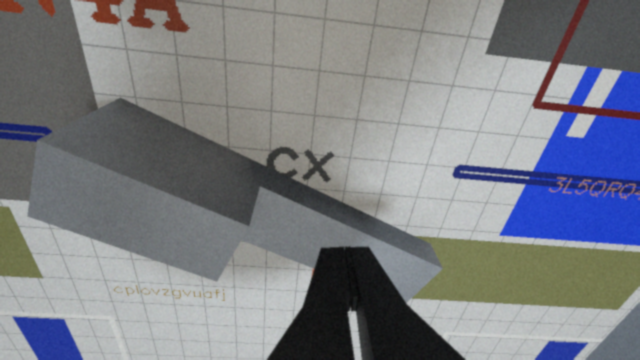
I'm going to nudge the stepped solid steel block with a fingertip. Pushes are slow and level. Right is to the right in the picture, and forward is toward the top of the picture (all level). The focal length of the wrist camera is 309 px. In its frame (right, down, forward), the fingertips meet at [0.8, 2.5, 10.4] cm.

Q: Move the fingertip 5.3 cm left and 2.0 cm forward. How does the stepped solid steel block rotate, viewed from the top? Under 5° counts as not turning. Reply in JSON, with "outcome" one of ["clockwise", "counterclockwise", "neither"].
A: {"outcome": "counterclockwise"}

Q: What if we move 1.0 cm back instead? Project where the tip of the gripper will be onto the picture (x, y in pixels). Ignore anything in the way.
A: [343, 274]
